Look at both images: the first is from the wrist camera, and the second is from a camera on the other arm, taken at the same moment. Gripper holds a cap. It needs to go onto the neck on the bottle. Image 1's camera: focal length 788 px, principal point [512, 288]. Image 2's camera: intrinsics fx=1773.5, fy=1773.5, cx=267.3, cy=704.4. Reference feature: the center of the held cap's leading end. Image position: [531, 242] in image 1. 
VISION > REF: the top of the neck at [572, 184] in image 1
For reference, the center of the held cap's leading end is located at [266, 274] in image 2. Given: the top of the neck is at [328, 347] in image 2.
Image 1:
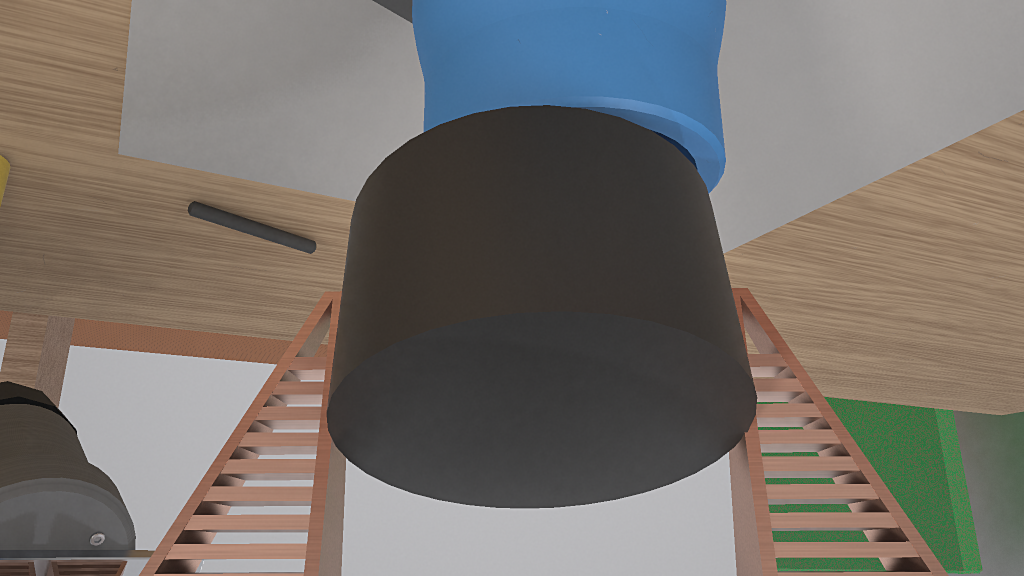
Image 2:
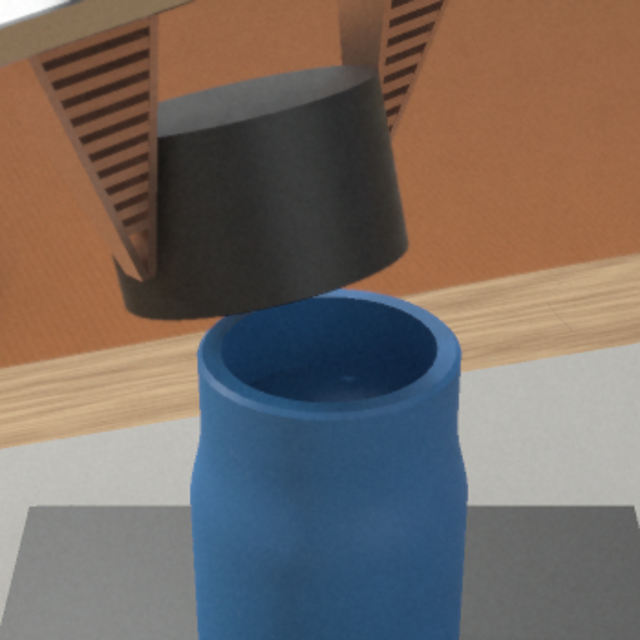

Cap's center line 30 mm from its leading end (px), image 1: [541, 429]
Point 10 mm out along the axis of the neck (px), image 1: [573, 241]
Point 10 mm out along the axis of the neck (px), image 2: [328, 297]
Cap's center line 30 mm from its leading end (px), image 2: [229, 103]
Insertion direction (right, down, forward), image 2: [0.02, 0.77, 0.64]
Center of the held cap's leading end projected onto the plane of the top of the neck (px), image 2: [267, 343]
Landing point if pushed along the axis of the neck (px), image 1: [530, 158]
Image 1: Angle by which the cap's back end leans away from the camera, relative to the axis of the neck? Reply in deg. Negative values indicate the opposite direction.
-17.2
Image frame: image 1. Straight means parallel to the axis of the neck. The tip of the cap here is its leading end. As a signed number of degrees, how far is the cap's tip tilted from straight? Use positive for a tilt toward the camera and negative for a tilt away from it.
-17.2°
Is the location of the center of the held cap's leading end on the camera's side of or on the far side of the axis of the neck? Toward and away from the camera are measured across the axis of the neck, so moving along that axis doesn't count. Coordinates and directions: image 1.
Camera's side
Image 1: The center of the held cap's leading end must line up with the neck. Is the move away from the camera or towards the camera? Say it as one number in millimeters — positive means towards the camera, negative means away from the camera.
-9.4
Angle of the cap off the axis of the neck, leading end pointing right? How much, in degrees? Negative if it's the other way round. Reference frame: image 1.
-2.3
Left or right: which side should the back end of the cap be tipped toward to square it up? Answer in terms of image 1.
Left
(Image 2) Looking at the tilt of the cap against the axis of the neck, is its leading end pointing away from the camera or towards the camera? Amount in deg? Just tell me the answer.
Towards, 13.5°
